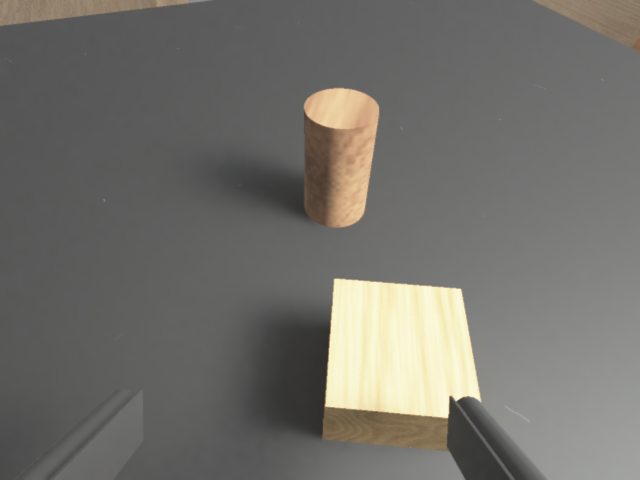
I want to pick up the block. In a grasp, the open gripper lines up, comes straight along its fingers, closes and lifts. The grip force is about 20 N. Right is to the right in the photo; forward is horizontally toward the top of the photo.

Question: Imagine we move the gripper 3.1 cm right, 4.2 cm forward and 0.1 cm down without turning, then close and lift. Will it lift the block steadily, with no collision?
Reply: No.
